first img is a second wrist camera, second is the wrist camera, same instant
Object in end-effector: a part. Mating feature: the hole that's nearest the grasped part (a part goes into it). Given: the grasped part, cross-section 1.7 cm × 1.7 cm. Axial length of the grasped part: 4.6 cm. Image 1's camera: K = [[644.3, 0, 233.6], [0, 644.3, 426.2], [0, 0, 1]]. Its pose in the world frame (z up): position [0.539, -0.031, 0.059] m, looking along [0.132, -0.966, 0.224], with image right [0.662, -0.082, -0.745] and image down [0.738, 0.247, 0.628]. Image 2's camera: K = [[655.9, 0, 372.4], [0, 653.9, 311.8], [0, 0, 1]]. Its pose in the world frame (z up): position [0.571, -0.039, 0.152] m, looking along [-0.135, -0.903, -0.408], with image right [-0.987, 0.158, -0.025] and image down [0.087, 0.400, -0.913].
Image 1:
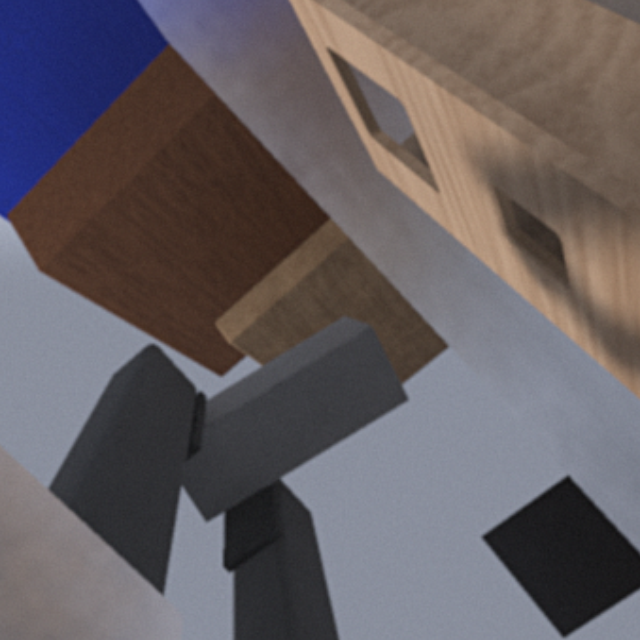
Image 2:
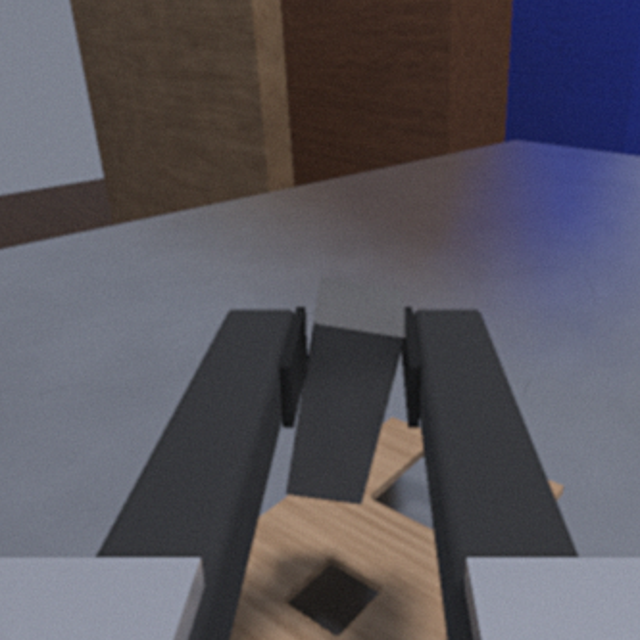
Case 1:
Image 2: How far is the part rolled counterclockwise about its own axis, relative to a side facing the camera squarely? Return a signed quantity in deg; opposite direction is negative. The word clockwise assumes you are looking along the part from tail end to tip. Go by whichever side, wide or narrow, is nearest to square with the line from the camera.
+5
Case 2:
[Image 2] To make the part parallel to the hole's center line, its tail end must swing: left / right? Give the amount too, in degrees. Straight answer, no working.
11° left
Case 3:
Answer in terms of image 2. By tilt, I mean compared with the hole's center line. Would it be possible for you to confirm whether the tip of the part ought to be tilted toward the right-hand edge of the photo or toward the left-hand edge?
It ought to be tilted toward the right-hand edge.
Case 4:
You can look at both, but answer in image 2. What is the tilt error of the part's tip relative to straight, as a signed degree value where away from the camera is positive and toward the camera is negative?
+10°
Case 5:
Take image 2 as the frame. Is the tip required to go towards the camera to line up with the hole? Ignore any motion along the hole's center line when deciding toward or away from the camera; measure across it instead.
Yes
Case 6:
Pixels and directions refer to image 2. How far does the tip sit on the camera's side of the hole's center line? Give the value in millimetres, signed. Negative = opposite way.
-2.5
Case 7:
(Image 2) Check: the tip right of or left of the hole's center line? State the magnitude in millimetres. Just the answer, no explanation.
0.3 mm right
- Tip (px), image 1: [375, 356]
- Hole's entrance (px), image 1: [529, 236]
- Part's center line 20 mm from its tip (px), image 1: [290, 408]
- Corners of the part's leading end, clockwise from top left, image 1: [343, 315], [371, 325], [410, 401], [378, 383]
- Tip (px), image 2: [326, 471]
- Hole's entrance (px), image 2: [333, 592]
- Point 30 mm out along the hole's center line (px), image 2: [327, 495]
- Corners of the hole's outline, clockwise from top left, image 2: [282, 598], [330, 554], [383, 586], [337, 635]
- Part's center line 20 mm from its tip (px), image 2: [340, 405]
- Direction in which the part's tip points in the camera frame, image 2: [-0.18, 0.83, 0.53]
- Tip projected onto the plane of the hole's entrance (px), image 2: [334, 584]
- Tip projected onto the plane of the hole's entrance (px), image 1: [523, 235]
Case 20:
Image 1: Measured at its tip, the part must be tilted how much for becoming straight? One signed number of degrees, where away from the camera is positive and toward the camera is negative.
-12°
